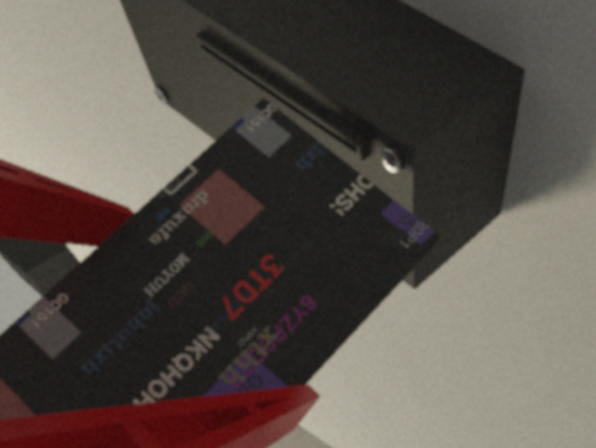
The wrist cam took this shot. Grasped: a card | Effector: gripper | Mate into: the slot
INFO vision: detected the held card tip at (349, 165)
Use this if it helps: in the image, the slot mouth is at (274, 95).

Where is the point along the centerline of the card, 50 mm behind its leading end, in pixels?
(180, 331)
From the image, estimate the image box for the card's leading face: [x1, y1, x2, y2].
[267, 100, 436, 234]
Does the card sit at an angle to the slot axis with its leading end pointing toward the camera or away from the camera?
Toward
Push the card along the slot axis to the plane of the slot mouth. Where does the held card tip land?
(359, 158)
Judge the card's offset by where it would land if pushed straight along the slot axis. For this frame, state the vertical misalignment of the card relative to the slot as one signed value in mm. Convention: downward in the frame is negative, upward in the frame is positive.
-21.3 mm
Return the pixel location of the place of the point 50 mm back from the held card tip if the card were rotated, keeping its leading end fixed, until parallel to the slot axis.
(153, 302)
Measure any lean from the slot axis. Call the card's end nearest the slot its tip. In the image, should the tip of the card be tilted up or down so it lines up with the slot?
down
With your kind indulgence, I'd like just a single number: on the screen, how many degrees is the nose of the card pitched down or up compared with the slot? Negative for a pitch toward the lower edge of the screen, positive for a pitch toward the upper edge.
+10°
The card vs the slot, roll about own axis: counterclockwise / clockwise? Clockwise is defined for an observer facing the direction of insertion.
Clockwise
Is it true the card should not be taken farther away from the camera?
No
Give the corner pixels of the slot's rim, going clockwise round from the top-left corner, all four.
(201, 43), (354, 146), (355, 152), (203, 49)
